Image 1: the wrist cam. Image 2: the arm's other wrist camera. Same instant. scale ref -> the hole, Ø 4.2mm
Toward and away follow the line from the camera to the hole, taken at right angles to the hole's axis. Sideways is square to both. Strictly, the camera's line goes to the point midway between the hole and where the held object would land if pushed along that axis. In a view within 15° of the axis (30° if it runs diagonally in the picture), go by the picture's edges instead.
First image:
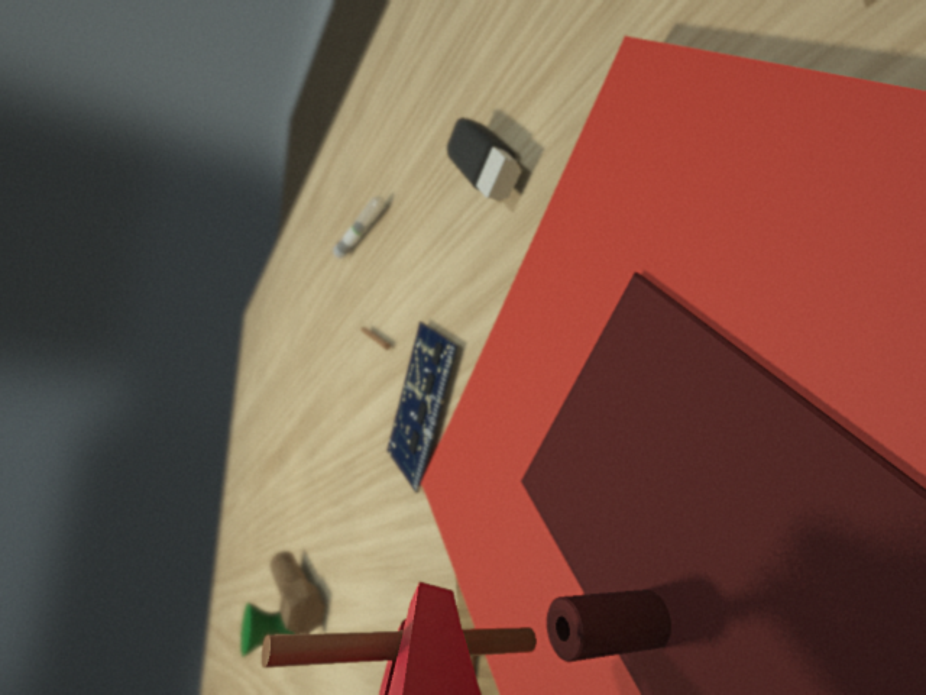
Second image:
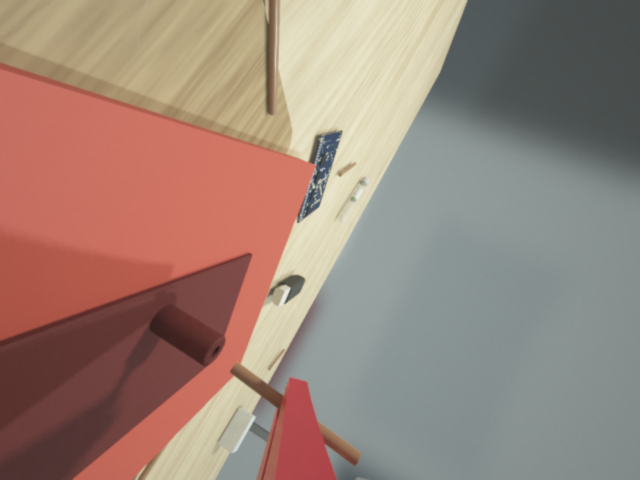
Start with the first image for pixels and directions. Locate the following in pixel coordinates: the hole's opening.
(562, 628)
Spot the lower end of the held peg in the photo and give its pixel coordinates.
(529, 639)
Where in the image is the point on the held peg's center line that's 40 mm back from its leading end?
(311, 649)
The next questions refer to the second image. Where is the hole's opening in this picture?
(215, 351)
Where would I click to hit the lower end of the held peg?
(233, 367)
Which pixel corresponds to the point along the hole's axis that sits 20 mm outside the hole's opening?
(265, 383)
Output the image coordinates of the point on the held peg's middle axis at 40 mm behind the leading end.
(338, 445)
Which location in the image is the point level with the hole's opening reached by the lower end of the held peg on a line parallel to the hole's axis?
(213, 354)
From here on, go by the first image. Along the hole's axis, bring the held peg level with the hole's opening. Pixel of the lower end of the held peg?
(566, 635)
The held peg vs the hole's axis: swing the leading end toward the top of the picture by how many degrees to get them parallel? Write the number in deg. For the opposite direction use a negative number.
3
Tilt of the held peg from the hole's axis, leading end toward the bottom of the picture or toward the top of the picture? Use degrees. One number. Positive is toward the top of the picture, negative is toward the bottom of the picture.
-3
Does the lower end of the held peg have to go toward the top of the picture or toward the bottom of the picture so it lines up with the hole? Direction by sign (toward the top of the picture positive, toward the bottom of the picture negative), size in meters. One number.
0.0011
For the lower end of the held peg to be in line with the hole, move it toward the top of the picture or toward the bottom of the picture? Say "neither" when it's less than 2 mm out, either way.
neither
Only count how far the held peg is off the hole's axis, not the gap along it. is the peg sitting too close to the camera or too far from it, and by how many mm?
too close to the camera, 0.8 mm
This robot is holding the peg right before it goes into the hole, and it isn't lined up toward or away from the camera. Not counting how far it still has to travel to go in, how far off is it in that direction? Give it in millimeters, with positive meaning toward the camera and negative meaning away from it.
+0.8 mm
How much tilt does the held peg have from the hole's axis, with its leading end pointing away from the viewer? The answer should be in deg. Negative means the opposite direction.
5
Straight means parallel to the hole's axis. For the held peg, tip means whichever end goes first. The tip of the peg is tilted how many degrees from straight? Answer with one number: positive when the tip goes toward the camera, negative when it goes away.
-5°
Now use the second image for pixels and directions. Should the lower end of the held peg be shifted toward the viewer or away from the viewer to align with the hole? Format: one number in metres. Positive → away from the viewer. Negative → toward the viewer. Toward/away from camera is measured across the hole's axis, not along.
0.0009
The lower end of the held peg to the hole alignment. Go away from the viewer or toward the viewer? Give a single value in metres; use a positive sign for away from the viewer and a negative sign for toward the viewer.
0.0009
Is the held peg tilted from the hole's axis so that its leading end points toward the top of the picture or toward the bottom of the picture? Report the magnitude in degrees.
Up, 4 deg
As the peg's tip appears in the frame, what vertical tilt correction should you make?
Tip tilted down
